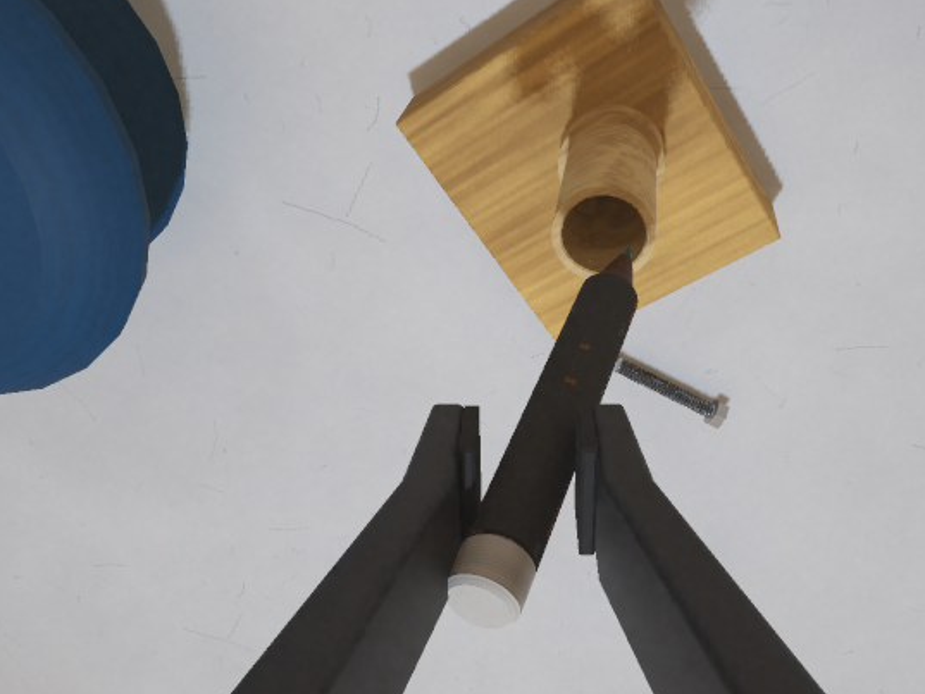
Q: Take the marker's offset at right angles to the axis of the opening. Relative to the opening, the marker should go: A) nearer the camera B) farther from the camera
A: A
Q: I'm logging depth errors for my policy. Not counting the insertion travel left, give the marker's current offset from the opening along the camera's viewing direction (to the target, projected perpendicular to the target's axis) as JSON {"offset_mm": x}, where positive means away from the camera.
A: {"offset_mm": 2}
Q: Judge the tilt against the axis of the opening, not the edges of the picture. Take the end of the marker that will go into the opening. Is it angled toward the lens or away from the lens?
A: Toward the lens
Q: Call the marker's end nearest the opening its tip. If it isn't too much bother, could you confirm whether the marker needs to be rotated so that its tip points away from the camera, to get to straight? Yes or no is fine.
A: Yes
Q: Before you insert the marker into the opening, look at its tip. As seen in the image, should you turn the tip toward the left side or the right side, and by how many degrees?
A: The left side, 11.1 degrees
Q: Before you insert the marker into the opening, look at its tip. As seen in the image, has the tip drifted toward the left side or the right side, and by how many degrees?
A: The right side, 11.1 degrees
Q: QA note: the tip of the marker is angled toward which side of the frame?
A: Right
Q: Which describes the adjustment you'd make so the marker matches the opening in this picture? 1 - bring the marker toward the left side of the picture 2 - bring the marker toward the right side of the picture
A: 1
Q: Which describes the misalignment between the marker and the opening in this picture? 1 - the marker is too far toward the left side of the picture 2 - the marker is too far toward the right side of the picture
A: 2
